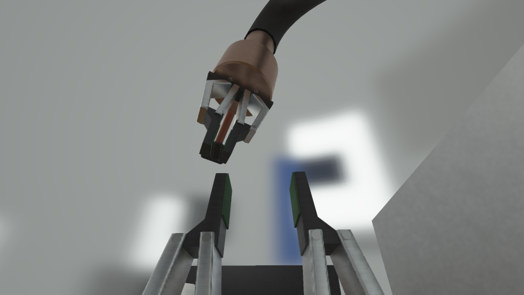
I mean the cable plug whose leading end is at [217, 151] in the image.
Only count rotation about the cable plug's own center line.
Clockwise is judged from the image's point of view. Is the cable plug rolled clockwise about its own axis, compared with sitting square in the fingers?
No

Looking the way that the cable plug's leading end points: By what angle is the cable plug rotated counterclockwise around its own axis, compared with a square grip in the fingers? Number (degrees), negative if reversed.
-13

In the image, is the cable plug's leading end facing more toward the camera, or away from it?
Toward

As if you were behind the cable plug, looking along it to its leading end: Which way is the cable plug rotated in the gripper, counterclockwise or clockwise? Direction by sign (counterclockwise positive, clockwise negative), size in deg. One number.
-13

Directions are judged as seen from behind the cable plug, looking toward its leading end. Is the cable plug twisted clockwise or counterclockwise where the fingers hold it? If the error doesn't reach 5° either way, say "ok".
Clockwise
